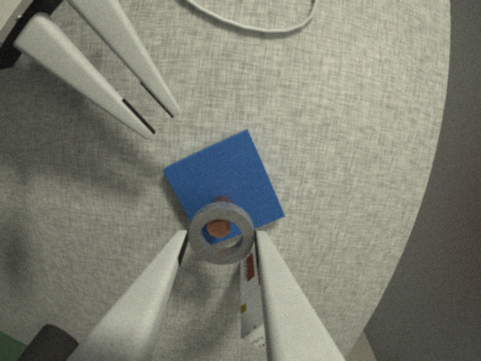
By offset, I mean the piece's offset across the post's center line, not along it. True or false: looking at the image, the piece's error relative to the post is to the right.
True
